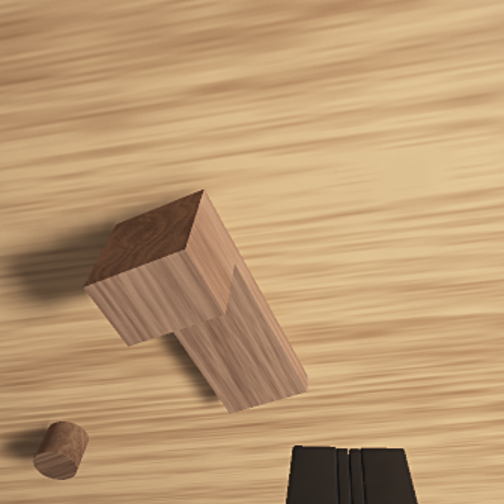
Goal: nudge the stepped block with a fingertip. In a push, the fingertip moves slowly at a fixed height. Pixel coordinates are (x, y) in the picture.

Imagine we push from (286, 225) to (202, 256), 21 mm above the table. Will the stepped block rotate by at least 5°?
Yes
